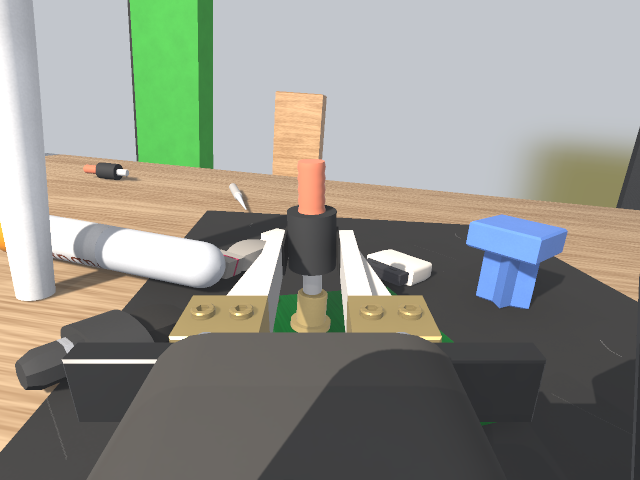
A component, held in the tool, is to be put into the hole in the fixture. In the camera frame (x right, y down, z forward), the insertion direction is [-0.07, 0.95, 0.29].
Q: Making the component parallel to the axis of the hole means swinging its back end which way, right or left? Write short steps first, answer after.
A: Tip at x=312, y=290
30 mm back along its center line: x=311, y=213
If it were straight, that would be at x=318, y=211
The difference has a component of 6.3 px left
At about 2.88 px/mm, that's 6.3 / 2.88 = 2.2 mm
Its back end leans asin(2.2 / 30) = 4° that way, so its tip points right
Answer: right
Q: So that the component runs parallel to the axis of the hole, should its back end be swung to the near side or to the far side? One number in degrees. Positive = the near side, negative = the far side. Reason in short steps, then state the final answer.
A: Tip at x=312, y=290
30 mm back along its center line: x=311, y=213
If it were straight, that would be at x=318, y=211
The difference has a component of 1.4 px to the near side
At about 0.66 px/mm, that's 1.4 / 0.66 = 2.1 mm
Its back end leans asin(2.1 / 30) = 4° that way, so its tip points to the far side
Answer: -4
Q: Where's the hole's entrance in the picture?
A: x=312, y=292
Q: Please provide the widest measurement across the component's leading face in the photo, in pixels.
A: 19 px
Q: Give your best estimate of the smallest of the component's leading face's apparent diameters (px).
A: 9 px
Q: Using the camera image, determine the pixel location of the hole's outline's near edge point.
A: x=312, y=296
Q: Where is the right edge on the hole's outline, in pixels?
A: x=323, y=293
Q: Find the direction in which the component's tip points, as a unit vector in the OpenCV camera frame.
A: [0.00, 0.93, 0.36]
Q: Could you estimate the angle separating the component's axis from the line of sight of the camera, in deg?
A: 62°
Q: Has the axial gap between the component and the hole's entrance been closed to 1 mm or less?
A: yes
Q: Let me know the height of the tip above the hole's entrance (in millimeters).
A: 0.5 mm
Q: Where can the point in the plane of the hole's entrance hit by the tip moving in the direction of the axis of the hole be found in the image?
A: x=312, y=291
